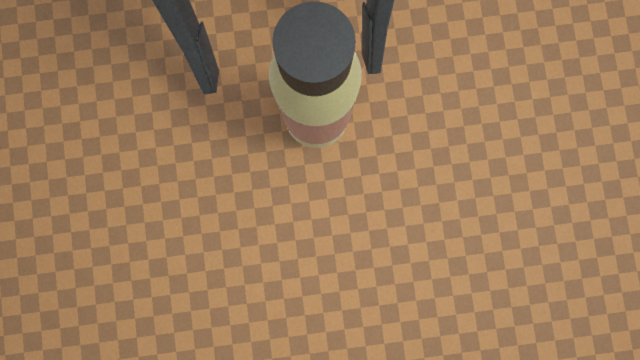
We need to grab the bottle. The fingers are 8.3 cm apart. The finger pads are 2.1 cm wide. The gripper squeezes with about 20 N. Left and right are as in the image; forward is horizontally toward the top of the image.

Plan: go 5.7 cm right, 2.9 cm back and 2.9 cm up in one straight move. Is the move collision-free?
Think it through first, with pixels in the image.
Path of the gripper's tip: (291, 72) to (405, 110)
Height above the table: 2.3 cm to 5.2 cm
After 4.5 cm, a finger hits the bottle at (273, 92).
Answer: No
